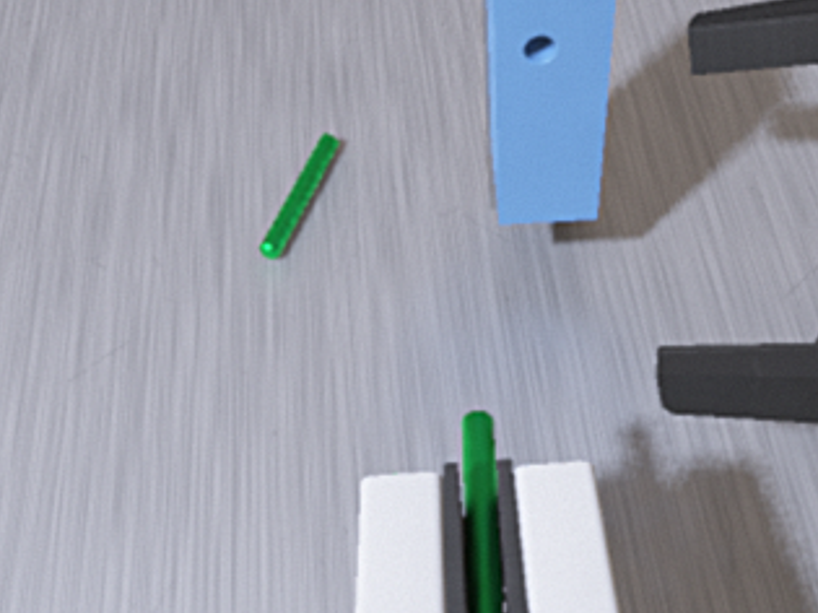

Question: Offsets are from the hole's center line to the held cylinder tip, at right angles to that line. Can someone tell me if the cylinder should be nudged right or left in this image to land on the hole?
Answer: It should be nudged right.

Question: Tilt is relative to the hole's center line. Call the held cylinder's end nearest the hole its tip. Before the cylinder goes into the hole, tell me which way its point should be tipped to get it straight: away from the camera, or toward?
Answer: Toward

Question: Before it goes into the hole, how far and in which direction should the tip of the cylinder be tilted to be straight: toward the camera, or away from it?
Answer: 16° toward the camera

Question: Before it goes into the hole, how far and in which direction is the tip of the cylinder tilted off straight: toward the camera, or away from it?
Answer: 16° away from the camera

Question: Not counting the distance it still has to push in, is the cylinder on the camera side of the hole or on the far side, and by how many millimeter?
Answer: On the far side, 12.0 mm.

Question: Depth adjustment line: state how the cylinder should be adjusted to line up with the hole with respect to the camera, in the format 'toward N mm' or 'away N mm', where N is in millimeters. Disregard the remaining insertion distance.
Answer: toward 12.0 mm

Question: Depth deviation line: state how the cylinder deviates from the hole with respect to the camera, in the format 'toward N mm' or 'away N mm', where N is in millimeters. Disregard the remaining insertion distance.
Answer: away 12.0 mm
